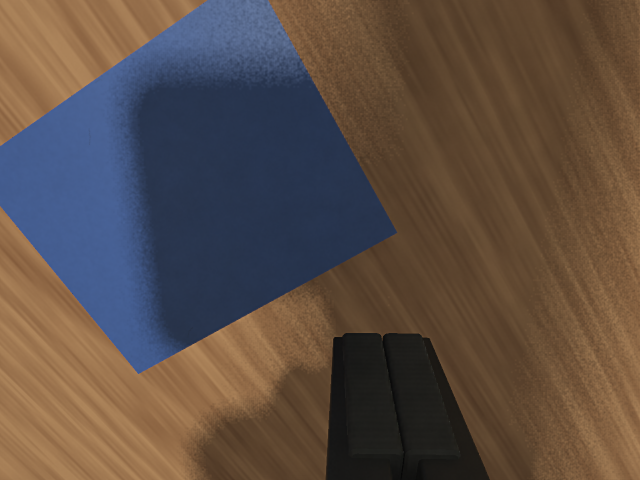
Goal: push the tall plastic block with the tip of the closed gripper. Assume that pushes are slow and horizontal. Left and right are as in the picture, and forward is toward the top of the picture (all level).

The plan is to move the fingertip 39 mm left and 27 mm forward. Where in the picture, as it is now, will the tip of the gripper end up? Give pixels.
(199, 246)

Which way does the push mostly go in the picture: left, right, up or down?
left

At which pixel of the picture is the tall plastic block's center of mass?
(236, 170)

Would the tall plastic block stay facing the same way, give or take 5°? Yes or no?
No
